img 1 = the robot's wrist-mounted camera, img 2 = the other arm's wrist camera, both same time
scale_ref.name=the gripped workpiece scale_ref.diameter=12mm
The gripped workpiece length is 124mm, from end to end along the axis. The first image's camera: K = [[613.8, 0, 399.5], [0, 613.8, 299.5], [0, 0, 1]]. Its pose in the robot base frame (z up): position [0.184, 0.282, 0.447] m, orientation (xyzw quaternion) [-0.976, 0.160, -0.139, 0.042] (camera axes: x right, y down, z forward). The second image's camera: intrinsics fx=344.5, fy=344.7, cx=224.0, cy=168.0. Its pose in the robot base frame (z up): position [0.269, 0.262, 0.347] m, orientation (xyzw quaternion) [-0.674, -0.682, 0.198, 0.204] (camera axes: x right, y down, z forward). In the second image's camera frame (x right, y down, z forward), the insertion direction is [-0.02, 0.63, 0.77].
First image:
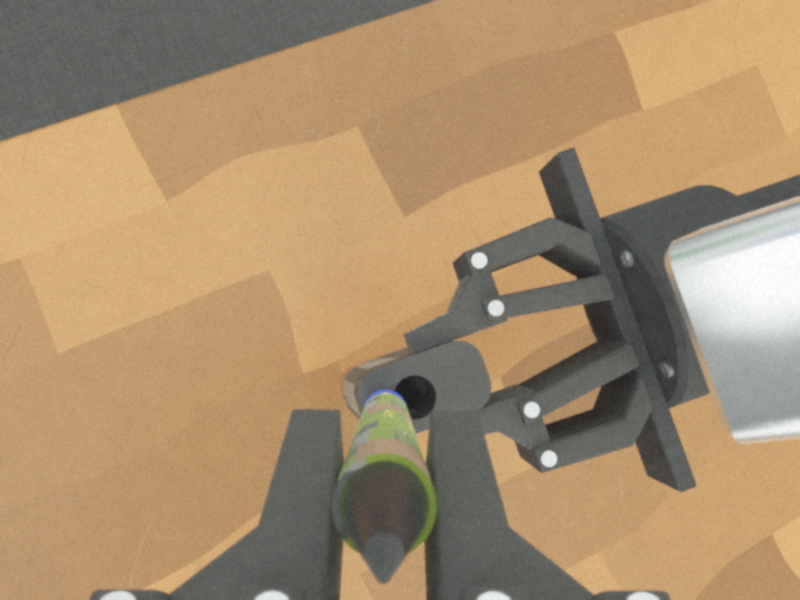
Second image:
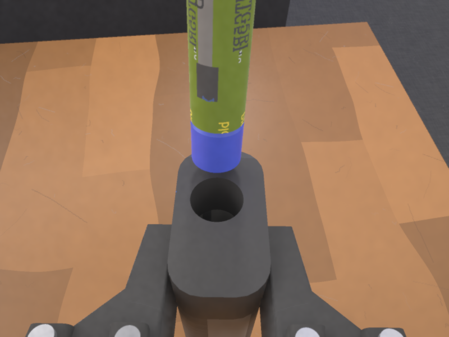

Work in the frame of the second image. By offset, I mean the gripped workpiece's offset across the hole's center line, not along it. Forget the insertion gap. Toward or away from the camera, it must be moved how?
Toward the camera

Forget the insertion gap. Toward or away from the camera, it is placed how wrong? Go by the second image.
Too far away from the camera

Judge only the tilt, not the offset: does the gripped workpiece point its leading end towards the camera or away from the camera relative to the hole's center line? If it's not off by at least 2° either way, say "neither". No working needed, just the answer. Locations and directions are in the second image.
Towards

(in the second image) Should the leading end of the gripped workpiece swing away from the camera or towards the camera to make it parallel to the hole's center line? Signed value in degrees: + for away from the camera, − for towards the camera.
8

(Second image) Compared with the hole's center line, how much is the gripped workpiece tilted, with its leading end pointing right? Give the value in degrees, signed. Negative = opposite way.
-1

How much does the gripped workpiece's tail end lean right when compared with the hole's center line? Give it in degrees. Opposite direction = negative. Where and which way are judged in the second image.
1
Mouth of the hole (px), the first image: (414, 397)
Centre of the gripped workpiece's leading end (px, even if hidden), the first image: (385, 411)
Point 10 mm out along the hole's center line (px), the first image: (421, 399)
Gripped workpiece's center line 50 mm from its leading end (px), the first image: (385, 437)
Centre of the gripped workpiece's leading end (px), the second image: (216, 158)
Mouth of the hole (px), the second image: (216, 198)
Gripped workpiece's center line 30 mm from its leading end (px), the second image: (219, 39)
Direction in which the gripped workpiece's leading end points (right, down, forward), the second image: [-0.04, 0.73, 0.68]
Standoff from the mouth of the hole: 3.3 mm
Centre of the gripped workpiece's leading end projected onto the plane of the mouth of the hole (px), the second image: (216, 167)
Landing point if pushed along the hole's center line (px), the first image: (383, 410)

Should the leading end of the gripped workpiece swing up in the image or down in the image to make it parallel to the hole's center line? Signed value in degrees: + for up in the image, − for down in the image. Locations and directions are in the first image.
-2

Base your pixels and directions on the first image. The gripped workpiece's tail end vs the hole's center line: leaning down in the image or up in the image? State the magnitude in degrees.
Down, 2°
